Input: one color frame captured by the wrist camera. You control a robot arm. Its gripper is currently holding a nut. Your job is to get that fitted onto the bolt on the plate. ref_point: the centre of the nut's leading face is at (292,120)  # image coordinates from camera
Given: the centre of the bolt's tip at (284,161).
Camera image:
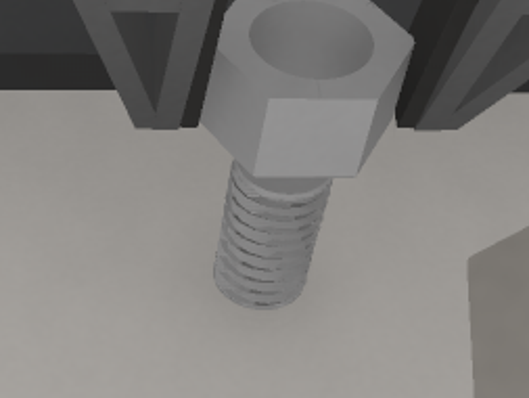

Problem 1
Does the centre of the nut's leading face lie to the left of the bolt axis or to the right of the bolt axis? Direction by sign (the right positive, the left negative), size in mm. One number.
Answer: 0.0
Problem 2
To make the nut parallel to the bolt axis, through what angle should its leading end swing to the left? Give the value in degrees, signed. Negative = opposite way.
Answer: 0
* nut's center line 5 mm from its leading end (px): (306,61)
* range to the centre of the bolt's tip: 10.8 cm
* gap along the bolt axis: 3.7 mm
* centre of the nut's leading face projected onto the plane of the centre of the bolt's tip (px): (283,161)
